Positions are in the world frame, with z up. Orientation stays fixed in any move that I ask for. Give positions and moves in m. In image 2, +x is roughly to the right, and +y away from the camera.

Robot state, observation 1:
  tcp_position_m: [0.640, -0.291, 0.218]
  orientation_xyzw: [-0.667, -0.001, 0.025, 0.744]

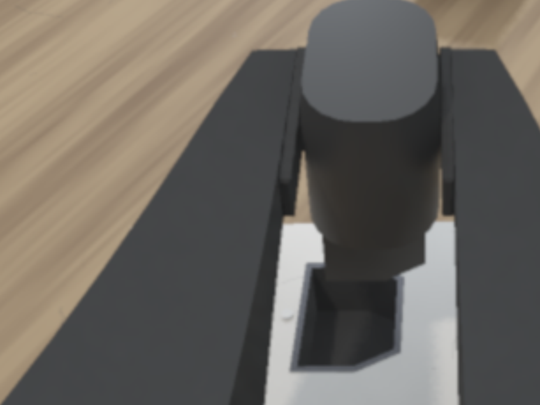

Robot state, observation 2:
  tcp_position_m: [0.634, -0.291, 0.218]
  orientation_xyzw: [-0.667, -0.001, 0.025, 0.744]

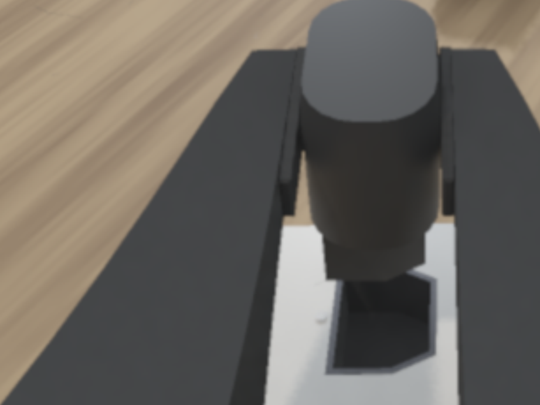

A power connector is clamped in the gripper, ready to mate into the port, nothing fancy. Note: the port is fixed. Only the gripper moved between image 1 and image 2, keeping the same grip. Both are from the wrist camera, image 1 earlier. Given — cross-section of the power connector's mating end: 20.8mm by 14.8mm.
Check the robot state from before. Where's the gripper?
[0.634, -0.291, 0.218]

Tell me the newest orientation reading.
[-0.667, -0.001, 0.025, 0.744]

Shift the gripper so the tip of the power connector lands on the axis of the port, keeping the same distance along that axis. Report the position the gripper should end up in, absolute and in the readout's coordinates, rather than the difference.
[0.634, -0.291, 0.218]

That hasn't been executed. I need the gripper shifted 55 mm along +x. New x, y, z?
[0.689, -0.291, 0.218]
